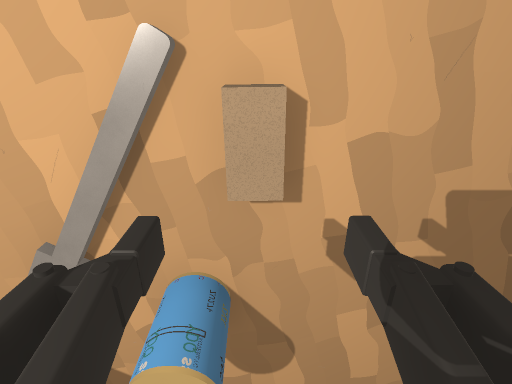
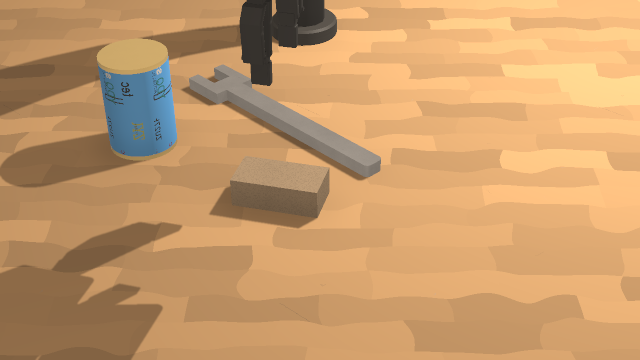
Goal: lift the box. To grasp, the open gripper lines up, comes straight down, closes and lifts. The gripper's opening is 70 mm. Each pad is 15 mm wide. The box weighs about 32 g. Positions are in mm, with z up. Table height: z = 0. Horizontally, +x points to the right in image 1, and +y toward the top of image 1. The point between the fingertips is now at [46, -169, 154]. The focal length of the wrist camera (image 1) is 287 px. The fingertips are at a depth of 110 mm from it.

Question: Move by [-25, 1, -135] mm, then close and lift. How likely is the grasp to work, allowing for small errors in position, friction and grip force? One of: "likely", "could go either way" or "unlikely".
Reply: unlikely
